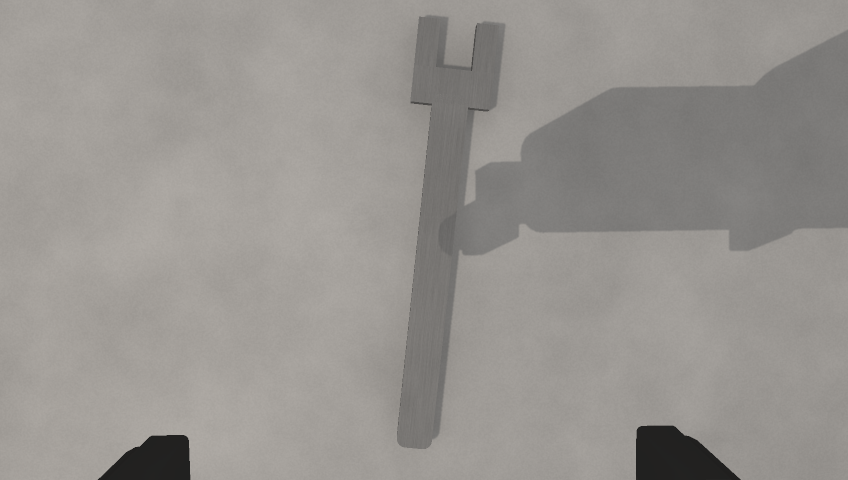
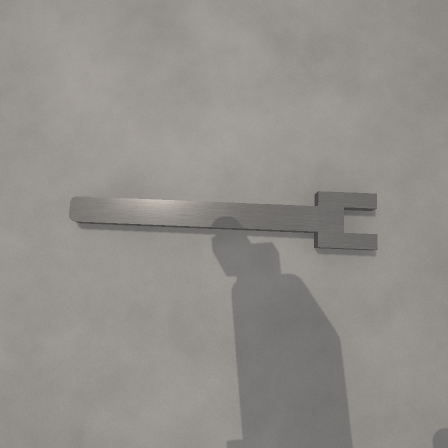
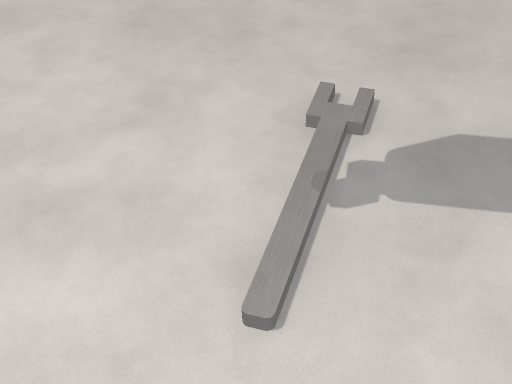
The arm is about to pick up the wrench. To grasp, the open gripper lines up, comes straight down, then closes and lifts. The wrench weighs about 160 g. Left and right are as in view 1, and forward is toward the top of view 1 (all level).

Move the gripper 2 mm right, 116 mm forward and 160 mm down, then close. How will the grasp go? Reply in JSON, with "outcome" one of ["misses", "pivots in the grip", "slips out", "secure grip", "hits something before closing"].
{"outcome": "secure grip"}

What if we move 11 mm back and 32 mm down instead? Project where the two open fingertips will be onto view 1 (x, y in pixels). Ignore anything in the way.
(231, 469) and (594, 461)

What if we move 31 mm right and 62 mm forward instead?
(355, 139) and (810, 133)

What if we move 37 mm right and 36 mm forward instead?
(390, 283) and (839, 275)

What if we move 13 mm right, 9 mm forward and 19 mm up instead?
(239, 464) and (748, 454)
